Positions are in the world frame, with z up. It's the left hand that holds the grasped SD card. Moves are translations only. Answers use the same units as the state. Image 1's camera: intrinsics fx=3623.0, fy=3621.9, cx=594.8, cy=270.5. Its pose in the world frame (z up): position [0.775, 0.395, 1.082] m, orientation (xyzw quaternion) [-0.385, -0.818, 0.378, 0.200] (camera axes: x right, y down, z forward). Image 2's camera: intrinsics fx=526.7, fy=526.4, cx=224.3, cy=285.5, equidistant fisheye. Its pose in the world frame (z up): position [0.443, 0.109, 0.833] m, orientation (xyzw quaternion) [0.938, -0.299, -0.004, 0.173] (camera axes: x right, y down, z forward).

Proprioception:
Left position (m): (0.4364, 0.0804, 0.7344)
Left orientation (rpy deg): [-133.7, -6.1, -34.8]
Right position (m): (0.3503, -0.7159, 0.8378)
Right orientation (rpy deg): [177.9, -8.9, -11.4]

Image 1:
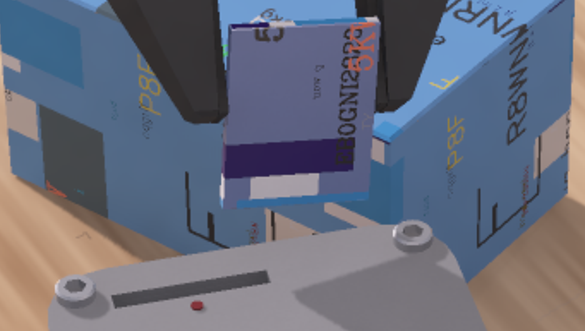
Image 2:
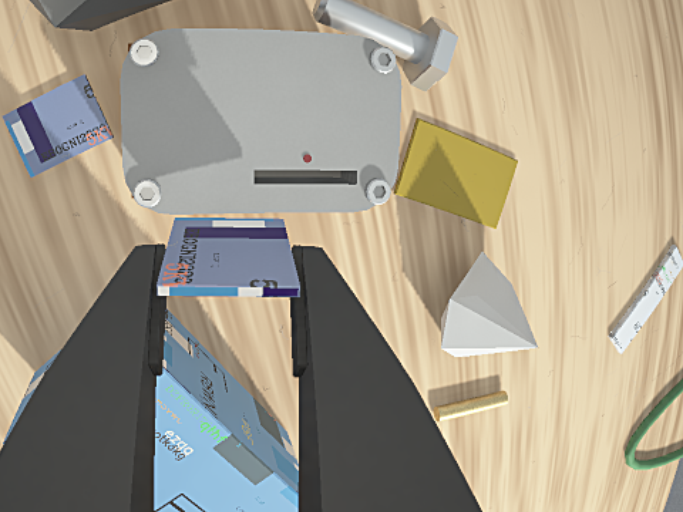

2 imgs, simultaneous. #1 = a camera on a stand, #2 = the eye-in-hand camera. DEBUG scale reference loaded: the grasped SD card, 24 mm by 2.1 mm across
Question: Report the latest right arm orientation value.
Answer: [177.9, -8.9, -11.4]
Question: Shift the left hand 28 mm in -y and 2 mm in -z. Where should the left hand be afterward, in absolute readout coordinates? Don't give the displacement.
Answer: (0.4364, 0.0524, 0.7324)
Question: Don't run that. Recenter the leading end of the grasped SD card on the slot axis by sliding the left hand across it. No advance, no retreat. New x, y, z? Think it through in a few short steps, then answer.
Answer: Now at (0.4364, 0.0804, 0.7344)
Move by (0.0209, -0.0033, 0.0000)
x: 0.4364 + 0.0209 = 0.4573
y: 0.0804 - 0.0033 = 0.0771
z: 0.7344 + 0.0000 = 0.7344
Answer: (0.4573, 0.0771, 0.7344)
